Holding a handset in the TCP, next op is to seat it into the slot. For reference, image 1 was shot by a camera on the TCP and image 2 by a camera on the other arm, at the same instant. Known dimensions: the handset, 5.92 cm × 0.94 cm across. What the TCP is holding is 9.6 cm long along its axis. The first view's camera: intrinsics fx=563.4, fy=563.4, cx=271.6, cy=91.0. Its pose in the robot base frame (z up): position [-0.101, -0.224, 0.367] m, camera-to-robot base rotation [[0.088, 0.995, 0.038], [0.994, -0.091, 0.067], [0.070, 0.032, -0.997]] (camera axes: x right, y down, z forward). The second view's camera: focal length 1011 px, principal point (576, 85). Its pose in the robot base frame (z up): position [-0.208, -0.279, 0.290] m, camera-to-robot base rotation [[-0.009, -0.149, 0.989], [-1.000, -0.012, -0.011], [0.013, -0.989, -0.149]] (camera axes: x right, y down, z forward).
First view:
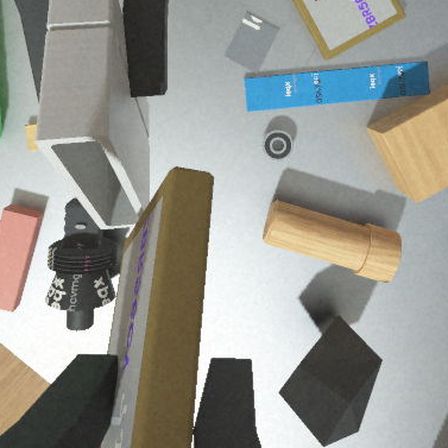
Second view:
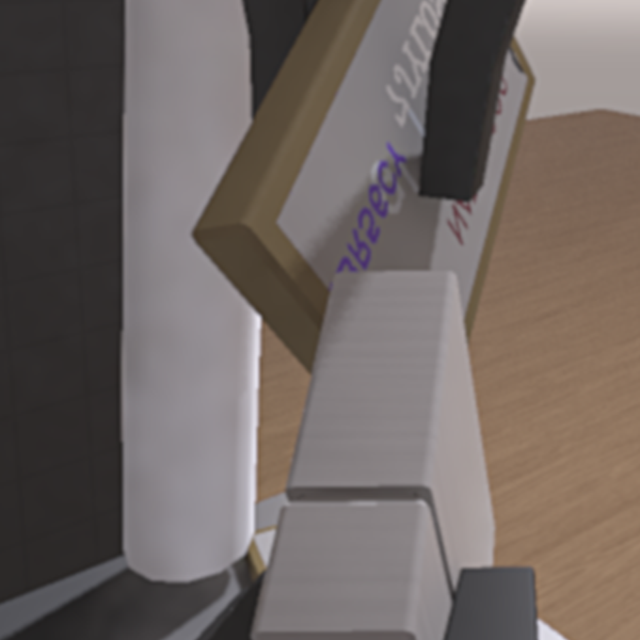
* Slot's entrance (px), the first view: (103, 191)
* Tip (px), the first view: (163, 210)
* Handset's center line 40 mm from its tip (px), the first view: (139, 395)
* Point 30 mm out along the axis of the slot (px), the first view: (99, 316)
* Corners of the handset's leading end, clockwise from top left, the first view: (175, 166), (210, 172), (154, 242), (128, 239)
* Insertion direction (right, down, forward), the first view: [-0.11, -0.87, 0.49]
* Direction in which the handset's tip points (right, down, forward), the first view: [0.03, -0.86, 0.51]
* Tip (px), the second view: (325, 365)
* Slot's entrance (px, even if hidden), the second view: (425, 420)
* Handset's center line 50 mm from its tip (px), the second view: (413, 128)
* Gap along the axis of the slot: 7.4 mm
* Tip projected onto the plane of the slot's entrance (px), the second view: (315, 411)
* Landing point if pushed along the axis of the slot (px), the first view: (162, 182)
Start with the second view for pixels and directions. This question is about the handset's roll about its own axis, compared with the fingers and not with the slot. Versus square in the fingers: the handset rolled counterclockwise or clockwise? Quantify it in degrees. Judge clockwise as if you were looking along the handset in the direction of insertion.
Clockwise, 22°
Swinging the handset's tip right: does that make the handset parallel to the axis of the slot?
Yes
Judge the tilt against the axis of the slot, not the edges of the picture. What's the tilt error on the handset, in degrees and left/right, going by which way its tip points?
7° left
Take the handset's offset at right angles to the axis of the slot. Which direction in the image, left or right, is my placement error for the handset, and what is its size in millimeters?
Left, 15.3 mm
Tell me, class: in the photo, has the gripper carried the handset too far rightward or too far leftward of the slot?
It has carried it too far leftward.
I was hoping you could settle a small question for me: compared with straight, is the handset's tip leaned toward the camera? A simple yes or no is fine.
No
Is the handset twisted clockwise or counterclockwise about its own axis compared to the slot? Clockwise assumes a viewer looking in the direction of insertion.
Clockwise
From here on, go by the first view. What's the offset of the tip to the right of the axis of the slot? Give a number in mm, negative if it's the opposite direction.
14.4
